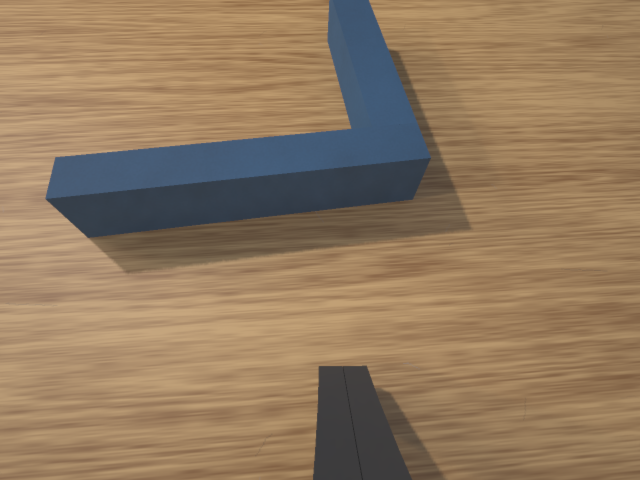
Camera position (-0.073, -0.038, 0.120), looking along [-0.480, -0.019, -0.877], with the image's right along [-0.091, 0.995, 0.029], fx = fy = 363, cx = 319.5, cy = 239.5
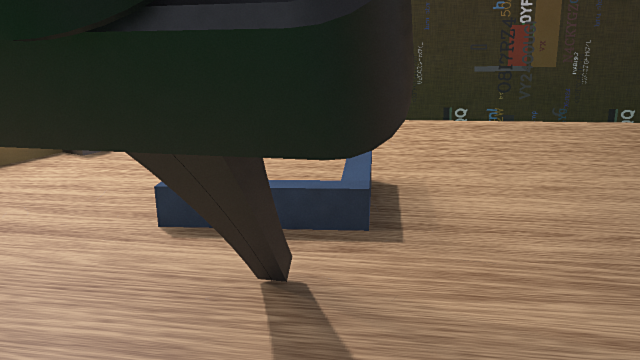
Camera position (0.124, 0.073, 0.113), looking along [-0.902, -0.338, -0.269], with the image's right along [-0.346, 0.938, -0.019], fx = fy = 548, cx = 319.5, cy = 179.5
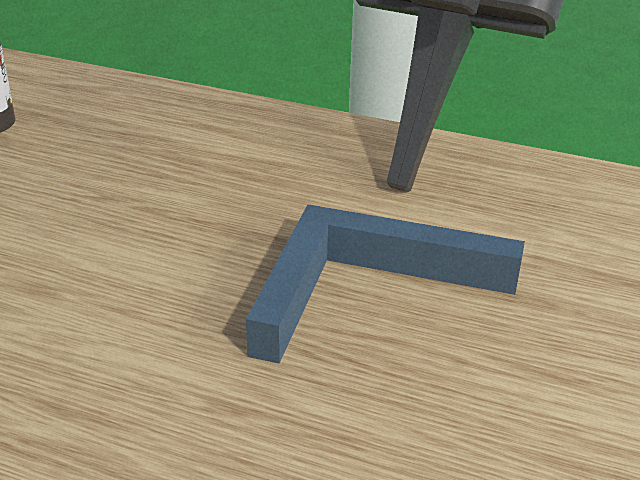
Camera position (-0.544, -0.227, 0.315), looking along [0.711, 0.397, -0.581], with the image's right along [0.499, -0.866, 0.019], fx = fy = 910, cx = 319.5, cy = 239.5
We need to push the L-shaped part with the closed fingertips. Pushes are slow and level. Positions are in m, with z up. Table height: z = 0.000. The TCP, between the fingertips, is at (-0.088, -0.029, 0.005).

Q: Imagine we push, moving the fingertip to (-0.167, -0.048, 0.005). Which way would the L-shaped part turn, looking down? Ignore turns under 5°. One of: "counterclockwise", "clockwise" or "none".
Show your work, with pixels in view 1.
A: The push goes from (341, 382) to (307, 170).
In view 1, it goes mostly up.
The center of mass is at (304, 130). Projected to the push's height, it's at (304, 144).
The push's line passes through the center of mass.
Pushing up, through the center of mass, slides it with almost no turn.
Answer: none

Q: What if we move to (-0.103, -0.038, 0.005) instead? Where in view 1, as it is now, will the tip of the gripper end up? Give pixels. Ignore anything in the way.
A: (318, 330)
